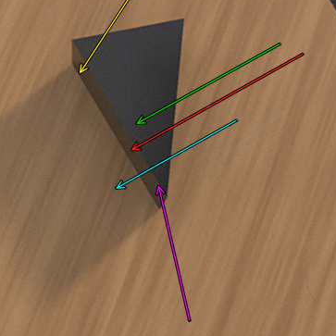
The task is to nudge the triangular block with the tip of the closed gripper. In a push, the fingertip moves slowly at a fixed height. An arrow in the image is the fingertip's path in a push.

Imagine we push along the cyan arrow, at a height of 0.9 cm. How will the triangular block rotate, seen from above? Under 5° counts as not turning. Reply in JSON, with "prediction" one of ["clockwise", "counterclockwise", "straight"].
{"prediction": "clockwise"}

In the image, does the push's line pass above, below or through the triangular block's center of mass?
Below it

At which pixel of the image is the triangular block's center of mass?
[138, 94]

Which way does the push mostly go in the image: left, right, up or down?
left
